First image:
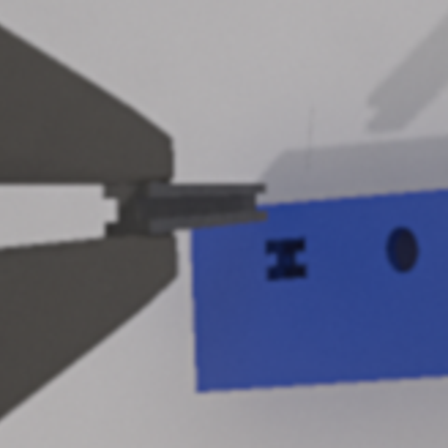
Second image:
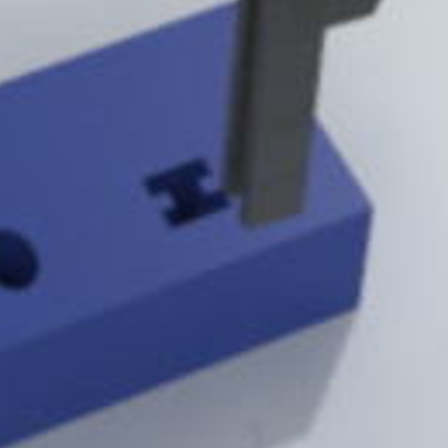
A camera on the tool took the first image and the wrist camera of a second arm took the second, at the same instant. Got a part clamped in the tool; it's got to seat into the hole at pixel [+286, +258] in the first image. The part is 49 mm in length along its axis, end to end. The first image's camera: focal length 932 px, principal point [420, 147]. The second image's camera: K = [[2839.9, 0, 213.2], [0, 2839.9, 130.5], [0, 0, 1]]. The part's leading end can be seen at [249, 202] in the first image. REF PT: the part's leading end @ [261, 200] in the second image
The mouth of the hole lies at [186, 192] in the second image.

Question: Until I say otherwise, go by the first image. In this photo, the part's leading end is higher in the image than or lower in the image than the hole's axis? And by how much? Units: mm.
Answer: 9.8 mm higher

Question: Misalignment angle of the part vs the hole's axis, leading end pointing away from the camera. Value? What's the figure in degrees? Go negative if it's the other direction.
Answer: -3

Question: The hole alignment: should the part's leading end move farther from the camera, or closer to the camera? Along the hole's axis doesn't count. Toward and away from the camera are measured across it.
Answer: closer
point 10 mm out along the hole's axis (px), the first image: [272, 258]
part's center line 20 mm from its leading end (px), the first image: [207, 205]
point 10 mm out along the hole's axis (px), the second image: [189, 143]
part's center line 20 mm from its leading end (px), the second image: [274, 82]
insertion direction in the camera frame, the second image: [-0.04, 0.61, 0.79]
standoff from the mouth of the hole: 9.6 mm
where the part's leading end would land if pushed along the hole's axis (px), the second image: [257, 247]
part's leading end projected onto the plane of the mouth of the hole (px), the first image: [263, 206]

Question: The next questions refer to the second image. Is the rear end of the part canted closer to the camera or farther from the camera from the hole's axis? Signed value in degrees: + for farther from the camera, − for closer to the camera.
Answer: 6

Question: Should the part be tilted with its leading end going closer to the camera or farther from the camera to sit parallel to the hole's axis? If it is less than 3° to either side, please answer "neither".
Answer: farther
